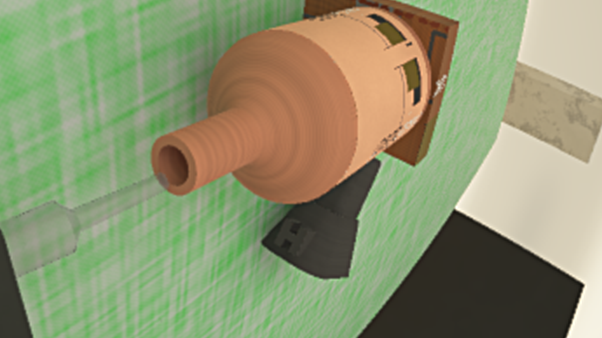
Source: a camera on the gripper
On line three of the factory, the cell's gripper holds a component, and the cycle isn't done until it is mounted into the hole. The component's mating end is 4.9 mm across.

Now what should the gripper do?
Tilt the component's rear end 13° toward the camera, pivoting on its tip. Shift the component 2.1 mm up in the image and 4.1 mm toward the camera. Then guide it straight in.
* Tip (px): (163, 181)
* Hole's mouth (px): (173, 165)
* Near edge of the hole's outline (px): (186, 159)
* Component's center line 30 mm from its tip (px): (38, 237)
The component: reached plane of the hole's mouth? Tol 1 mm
Yes
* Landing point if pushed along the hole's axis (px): (165, 180)
